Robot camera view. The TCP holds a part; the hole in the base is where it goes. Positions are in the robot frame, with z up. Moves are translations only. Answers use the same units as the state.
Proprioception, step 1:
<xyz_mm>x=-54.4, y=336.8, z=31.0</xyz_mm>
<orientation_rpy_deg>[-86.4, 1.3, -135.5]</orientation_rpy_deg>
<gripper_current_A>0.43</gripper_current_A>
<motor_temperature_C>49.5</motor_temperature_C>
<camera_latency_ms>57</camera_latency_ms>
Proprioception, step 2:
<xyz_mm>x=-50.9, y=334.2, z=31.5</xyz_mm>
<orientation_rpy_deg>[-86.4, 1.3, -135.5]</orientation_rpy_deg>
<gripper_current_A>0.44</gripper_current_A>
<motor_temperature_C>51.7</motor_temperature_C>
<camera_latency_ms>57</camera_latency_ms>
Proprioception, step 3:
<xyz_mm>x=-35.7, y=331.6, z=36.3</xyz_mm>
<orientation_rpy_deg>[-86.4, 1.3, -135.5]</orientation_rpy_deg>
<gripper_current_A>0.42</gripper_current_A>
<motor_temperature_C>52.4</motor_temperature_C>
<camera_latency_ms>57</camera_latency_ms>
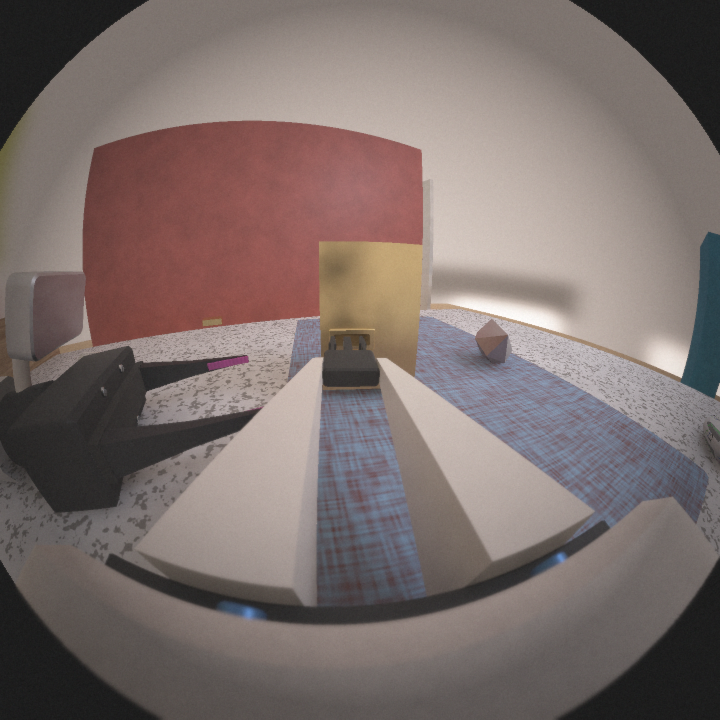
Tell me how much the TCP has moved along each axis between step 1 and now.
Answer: x=18.7, y=-5.2, z=5.3
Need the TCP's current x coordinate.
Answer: -35.7 mm
